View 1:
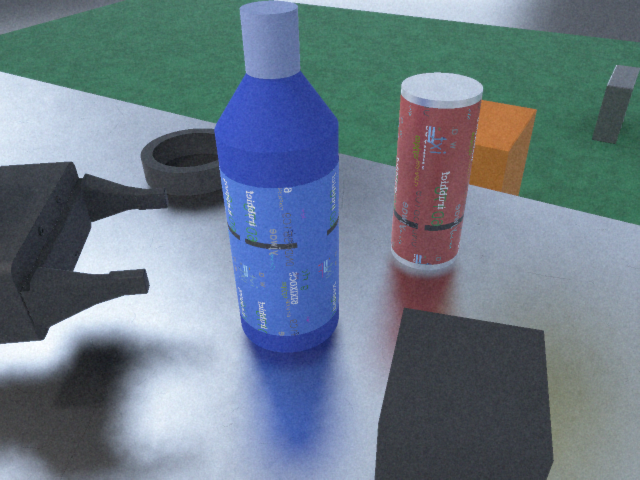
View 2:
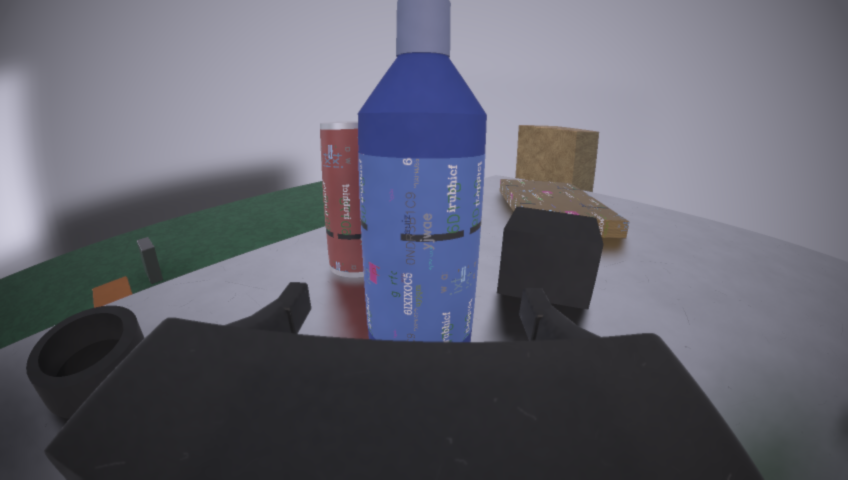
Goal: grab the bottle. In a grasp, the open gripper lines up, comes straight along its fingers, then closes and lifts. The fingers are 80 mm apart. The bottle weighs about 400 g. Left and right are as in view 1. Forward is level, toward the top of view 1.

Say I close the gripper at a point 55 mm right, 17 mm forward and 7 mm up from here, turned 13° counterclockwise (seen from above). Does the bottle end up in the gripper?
No
